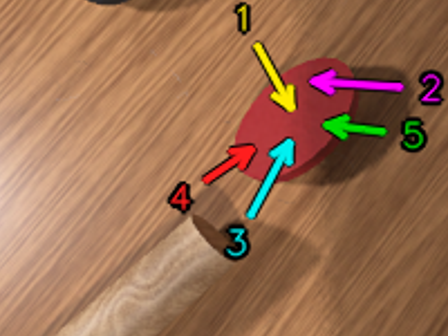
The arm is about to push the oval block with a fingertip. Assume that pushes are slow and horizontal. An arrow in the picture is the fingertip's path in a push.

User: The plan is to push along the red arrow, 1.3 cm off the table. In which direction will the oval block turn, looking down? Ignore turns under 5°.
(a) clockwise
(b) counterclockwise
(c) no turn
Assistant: c
